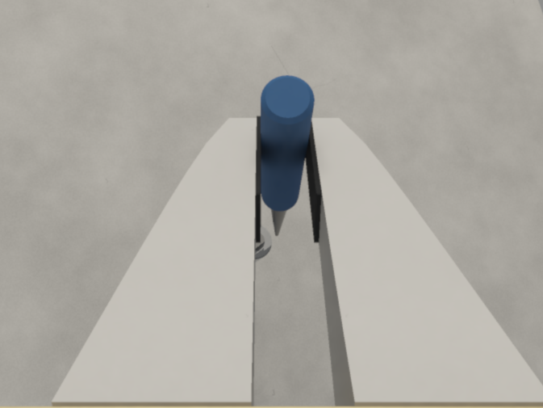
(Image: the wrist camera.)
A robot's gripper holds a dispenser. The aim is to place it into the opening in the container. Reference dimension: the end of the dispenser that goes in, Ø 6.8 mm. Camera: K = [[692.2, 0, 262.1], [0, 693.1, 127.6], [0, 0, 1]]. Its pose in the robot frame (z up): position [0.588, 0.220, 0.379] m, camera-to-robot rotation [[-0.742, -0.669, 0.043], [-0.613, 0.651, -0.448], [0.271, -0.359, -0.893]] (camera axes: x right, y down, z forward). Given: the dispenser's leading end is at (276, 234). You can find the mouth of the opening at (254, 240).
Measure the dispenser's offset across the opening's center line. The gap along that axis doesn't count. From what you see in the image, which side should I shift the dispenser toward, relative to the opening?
The left

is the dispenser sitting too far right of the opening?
yes

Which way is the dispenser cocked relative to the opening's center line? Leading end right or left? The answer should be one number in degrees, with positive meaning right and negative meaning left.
16

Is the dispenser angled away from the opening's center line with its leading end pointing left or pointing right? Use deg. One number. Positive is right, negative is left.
16

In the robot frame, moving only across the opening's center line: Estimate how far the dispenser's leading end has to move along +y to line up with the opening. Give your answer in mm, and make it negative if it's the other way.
2.7

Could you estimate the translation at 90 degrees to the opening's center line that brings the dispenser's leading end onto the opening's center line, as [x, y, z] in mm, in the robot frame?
[3.7, 2.7, 0.0]

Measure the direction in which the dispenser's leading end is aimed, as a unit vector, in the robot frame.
[-0.21, -0.17, -0.96]

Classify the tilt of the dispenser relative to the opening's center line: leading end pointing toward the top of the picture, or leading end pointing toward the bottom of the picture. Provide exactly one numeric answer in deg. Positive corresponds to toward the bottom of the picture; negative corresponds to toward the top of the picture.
0

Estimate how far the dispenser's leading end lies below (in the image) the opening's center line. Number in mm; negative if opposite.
0.2
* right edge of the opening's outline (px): (264, 241)
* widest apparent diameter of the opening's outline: 21 px
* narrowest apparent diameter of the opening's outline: 20 px
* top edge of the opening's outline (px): (254, 230)
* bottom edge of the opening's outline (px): (254, 251)
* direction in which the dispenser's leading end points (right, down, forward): [0.00, 0.38, 0.92]
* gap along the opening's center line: 13.1 mm
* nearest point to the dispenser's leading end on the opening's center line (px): (264, 232)
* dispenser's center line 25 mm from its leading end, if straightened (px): (299, 217)
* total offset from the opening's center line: 4.6 mm
